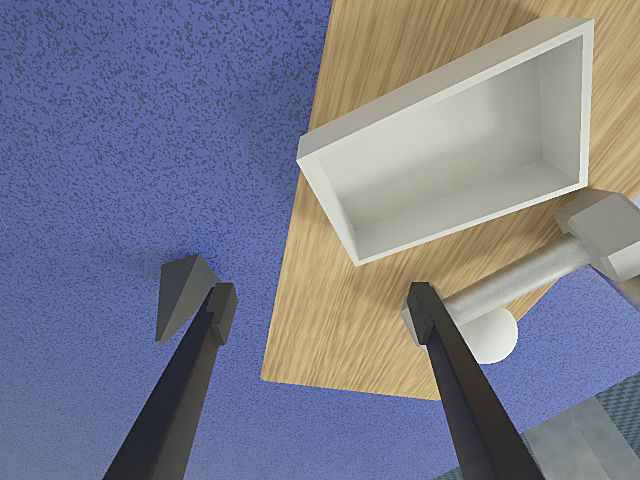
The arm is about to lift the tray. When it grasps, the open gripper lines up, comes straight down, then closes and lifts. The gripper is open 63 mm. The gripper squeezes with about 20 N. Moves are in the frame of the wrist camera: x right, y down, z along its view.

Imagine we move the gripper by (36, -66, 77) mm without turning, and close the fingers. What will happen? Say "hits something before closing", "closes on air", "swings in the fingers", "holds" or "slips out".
hits something before closing

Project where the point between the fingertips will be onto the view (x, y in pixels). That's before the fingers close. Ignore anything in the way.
(380, 164)

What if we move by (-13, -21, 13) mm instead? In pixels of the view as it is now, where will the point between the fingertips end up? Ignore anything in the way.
(290, 236)

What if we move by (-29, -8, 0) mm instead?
(241, 269)
